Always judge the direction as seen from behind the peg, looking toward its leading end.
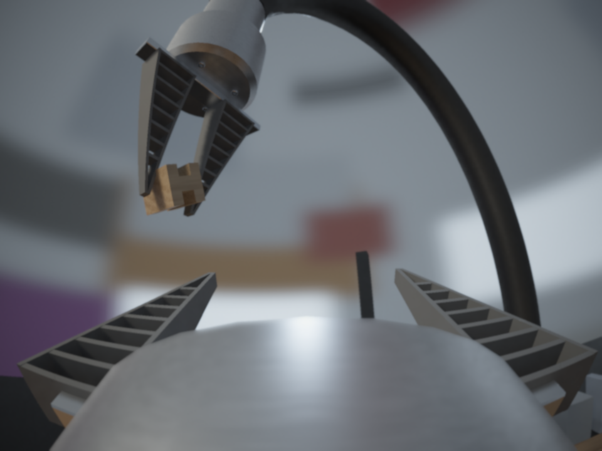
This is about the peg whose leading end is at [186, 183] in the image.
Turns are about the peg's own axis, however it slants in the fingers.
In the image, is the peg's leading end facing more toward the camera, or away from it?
toward
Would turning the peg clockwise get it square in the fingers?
no
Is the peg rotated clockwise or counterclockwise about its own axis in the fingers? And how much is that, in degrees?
clockwise, 30.1°
